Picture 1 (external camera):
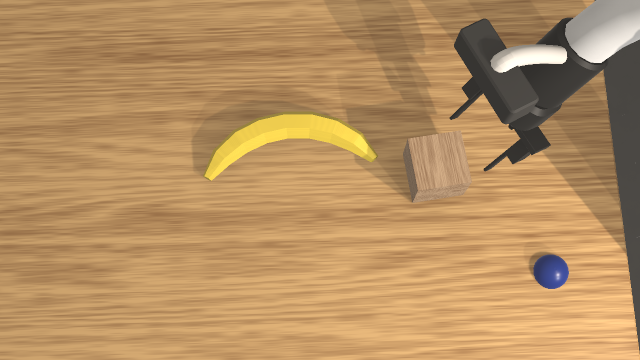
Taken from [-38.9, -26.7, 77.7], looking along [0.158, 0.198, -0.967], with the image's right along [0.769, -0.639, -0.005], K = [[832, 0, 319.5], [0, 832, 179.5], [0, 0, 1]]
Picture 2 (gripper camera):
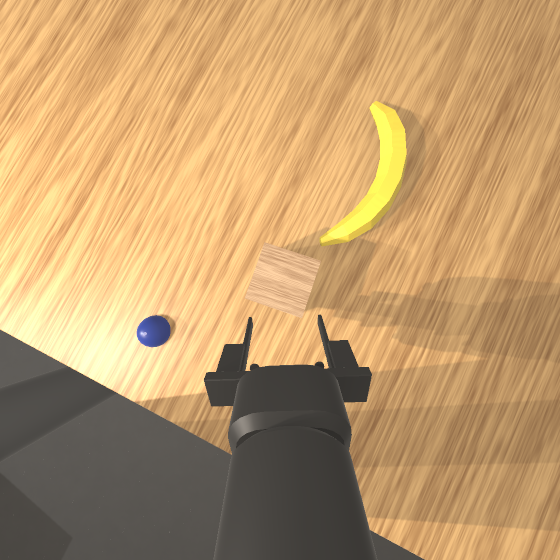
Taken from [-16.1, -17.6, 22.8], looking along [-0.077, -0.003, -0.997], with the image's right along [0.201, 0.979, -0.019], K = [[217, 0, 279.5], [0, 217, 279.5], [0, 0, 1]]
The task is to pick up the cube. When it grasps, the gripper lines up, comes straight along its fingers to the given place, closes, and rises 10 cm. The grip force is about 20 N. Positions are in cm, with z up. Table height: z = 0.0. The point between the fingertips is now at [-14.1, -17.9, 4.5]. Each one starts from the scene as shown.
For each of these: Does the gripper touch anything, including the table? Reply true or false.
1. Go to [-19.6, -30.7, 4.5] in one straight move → true
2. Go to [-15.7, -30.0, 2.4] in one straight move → true
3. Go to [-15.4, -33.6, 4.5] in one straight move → true
